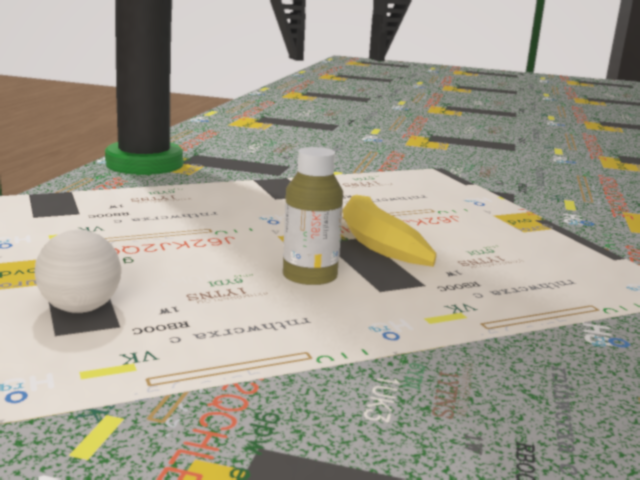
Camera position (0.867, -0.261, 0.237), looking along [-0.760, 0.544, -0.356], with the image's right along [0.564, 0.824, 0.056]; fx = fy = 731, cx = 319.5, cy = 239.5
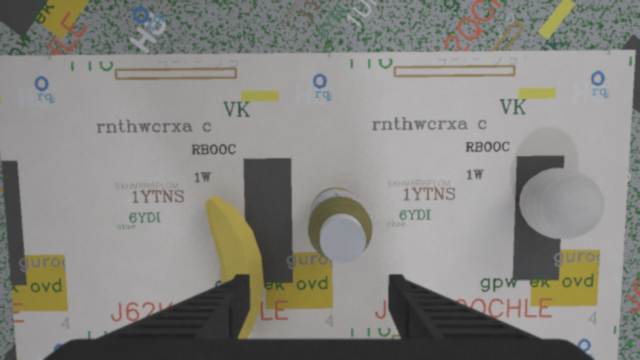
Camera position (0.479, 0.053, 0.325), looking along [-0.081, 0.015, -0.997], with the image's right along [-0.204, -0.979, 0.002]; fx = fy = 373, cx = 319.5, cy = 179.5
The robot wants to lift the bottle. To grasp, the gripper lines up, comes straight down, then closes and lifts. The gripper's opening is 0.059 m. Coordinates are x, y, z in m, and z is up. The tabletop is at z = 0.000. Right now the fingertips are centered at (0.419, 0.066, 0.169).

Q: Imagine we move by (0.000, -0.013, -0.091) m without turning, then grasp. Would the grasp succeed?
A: Yes.
